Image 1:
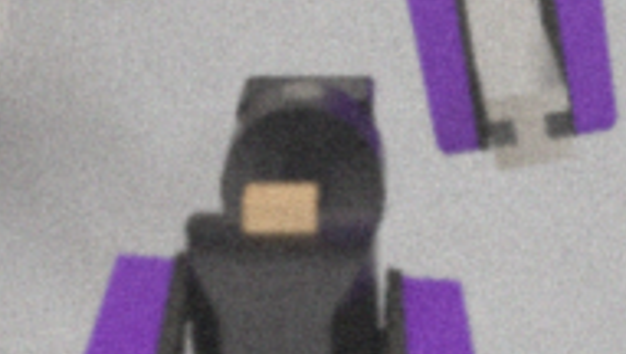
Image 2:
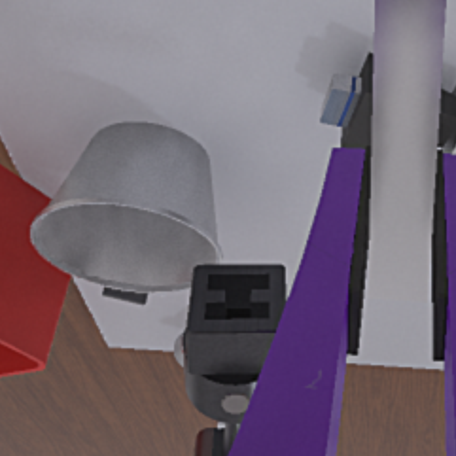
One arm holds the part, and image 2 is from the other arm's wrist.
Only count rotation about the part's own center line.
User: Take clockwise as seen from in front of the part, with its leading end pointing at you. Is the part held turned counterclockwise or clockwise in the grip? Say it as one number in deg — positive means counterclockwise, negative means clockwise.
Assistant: -5
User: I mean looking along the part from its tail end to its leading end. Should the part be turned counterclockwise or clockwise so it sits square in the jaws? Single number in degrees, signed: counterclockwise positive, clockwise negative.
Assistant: -5
